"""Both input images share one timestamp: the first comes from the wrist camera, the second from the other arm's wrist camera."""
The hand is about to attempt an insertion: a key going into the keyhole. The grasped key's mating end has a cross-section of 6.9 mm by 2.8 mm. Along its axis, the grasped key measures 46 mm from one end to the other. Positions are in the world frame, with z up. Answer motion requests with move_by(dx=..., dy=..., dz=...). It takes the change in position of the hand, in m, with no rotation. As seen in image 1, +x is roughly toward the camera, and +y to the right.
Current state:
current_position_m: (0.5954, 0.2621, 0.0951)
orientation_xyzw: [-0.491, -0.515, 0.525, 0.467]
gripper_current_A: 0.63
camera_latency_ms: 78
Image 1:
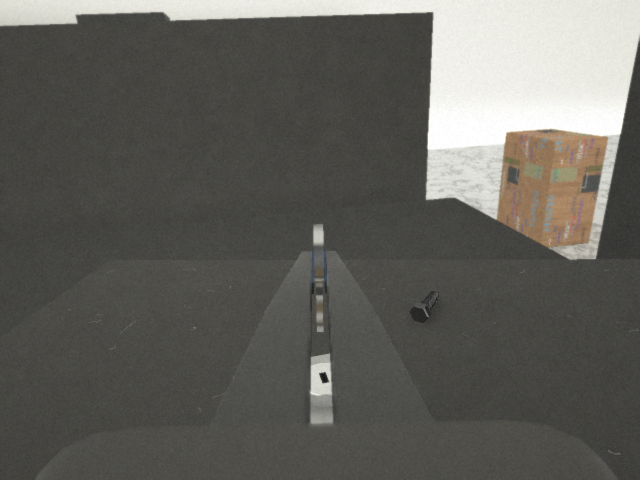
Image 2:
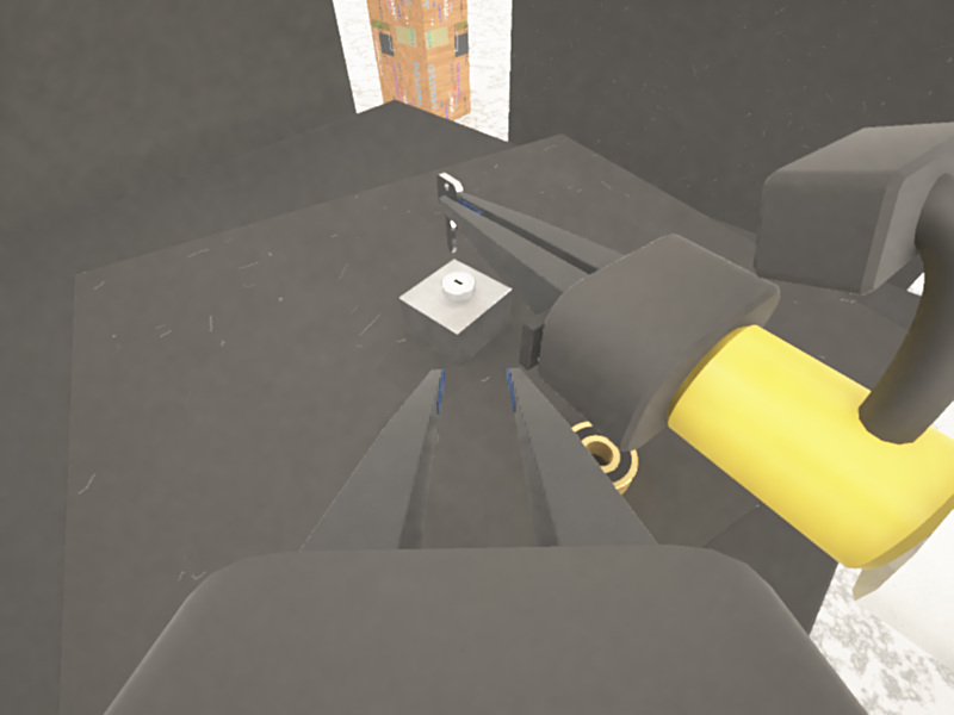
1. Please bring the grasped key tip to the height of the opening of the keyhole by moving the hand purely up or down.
move_by(dx=0.0000, dy=0.0000, dz=-0.0225)
